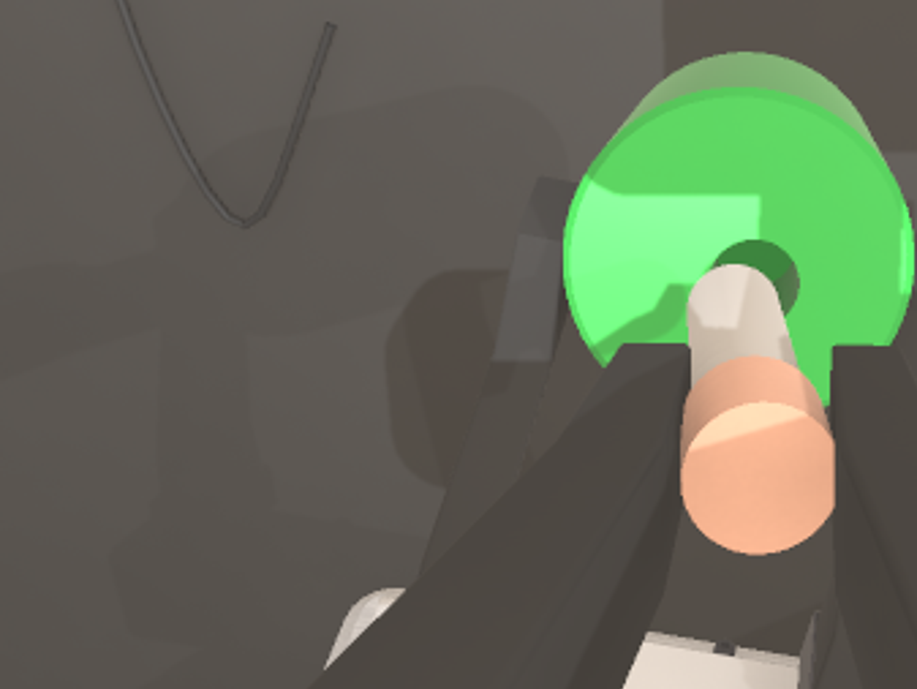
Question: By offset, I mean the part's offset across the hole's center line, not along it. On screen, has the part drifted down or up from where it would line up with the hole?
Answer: Up
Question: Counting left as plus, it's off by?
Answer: 2.7 mm
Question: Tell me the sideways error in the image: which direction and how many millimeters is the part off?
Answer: Left, 2.7 mm
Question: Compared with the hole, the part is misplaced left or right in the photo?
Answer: Left
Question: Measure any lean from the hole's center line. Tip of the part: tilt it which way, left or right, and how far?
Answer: 4° to the right
